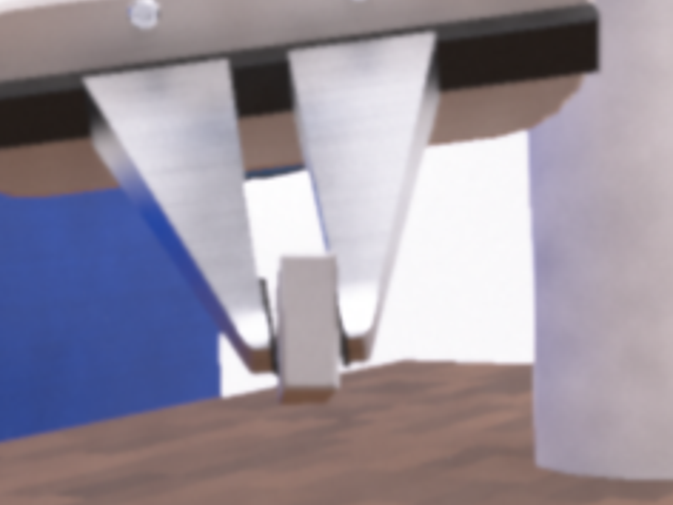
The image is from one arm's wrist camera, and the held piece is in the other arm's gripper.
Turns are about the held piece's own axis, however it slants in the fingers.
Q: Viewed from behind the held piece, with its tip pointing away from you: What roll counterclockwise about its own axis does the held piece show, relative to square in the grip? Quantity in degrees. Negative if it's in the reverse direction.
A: 5.9

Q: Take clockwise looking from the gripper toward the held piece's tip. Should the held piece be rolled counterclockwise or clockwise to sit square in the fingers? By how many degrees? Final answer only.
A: 5.9° clockwise
